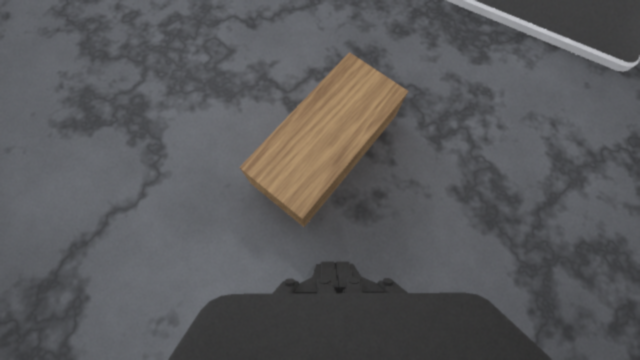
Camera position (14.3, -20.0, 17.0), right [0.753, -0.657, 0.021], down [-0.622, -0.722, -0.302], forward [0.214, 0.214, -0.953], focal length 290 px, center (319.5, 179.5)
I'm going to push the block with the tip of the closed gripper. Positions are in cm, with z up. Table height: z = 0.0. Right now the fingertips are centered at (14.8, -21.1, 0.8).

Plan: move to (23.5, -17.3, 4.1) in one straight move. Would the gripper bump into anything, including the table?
No

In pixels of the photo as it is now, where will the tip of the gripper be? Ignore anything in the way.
(416, 105)

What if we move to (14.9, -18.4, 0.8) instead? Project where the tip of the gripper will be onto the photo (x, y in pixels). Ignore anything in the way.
(303, 239)

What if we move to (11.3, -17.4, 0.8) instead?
(238, 270)

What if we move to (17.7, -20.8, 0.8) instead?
(371, 240)
